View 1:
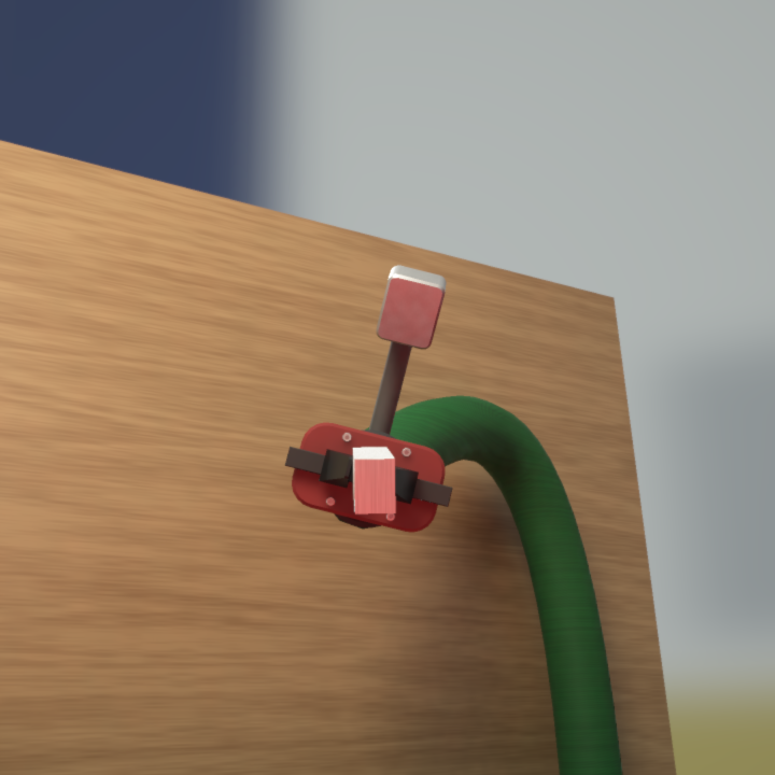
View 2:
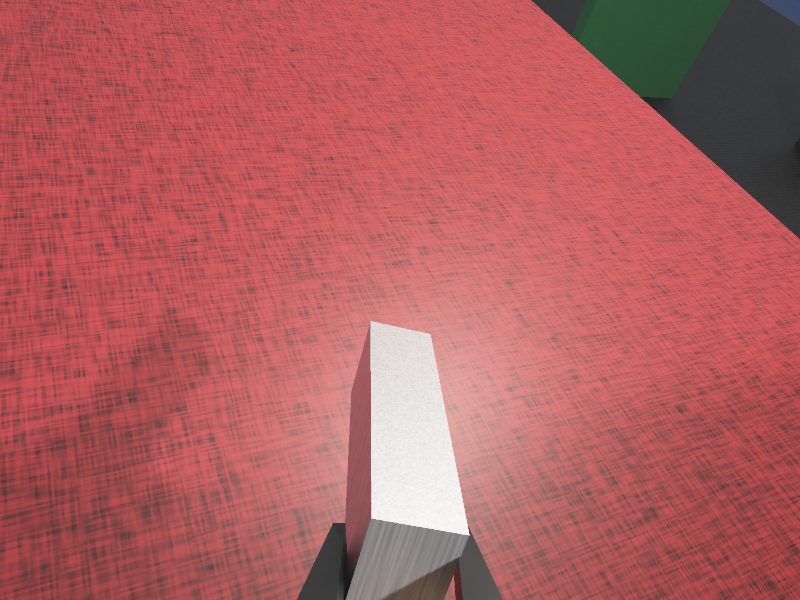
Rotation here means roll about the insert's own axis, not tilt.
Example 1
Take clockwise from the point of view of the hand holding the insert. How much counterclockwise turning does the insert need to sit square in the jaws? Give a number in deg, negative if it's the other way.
15
